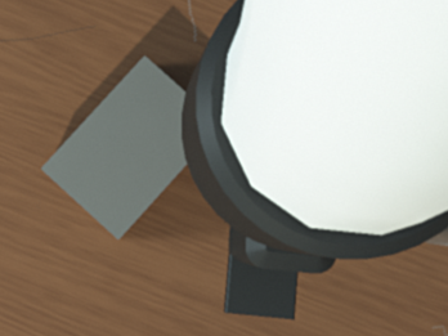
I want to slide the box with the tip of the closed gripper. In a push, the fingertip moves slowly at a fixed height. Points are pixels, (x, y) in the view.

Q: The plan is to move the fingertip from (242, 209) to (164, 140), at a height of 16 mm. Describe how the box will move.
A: It slides, and turns counterclockwise by about 30° (seen from above).
